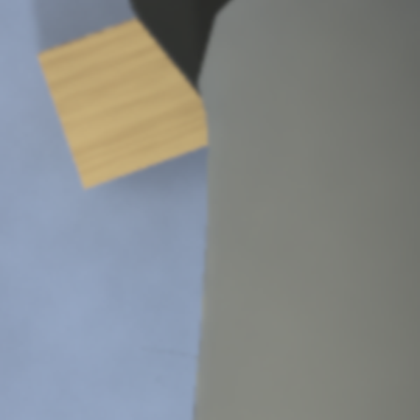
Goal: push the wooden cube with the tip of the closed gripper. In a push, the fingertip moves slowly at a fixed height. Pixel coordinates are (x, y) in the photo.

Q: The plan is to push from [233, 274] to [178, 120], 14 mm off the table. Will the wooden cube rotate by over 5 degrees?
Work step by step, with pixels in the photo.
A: In the photo, it goes mostly up.
The center of mass is at [124, 94].
The push's line passes right of the center of mass.
Pushing up, right of the center of mass, turns it counterclockwise.
Answer: Yes.
